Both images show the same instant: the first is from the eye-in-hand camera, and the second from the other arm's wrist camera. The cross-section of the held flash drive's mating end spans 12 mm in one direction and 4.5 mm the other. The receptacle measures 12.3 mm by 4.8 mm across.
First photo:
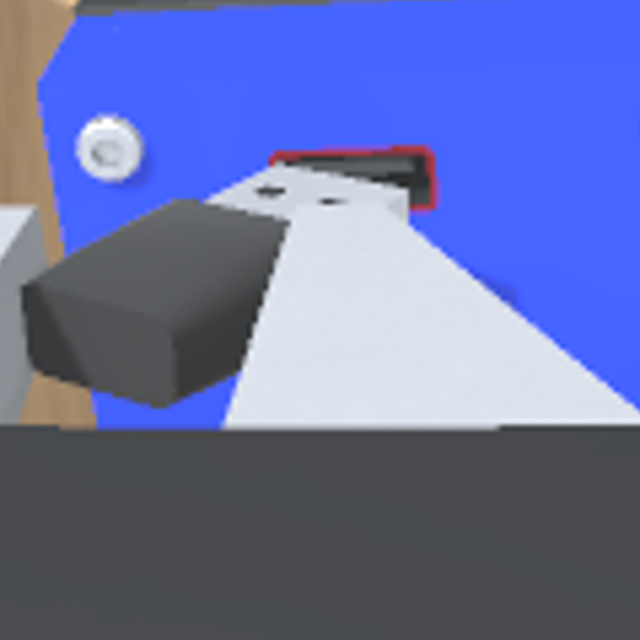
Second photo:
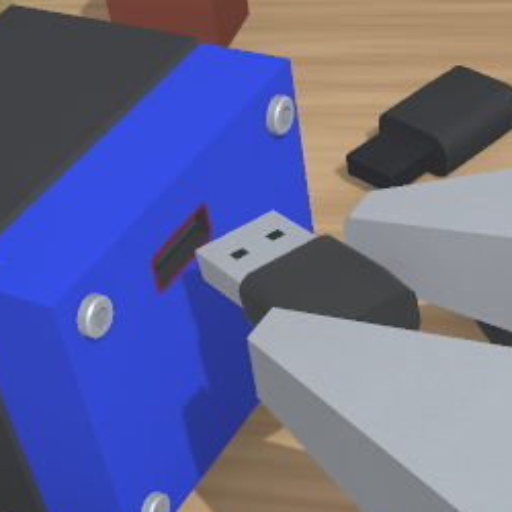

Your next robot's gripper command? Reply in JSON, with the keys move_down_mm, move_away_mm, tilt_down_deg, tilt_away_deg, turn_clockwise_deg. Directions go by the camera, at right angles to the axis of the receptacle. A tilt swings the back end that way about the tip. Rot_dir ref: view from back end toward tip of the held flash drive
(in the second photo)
{"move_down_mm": 2.1, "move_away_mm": 1.8, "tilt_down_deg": -12, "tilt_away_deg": 25, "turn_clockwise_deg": -1}
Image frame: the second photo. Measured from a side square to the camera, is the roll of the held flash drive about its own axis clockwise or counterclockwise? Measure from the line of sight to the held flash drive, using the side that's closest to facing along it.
clockwise
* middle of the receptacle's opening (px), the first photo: [353, 181]
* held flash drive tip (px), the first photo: [342, 203]
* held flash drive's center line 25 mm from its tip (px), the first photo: [136, 321]
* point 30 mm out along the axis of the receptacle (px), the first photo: [315, 388]
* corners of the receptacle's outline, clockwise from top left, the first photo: [274, 157], [427, 152], [431, 205], [281, 210]
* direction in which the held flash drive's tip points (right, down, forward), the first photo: [0.47, -0.28, 0.84]
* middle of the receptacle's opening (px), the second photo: [182, 247]
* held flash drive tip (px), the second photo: [238, 244]
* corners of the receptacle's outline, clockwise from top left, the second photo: [203, 206], [209, 235], [160, 290], [153, 260]
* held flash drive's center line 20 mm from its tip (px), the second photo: [325, 302]
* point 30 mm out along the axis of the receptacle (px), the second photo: [388, 300]
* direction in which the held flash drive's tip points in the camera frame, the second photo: [-0.54, -0.46, 0.70]
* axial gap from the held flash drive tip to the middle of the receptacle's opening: 9.0 mm
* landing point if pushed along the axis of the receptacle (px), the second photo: [179, 229]
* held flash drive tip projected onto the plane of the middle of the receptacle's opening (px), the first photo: [352, 150]
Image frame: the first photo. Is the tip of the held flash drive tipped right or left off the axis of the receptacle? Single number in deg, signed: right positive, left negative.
28
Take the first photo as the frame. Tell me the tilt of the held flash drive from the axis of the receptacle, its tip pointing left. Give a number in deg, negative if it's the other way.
-28
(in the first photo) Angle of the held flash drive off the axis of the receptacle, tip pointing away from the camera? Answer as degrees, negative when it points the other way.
1
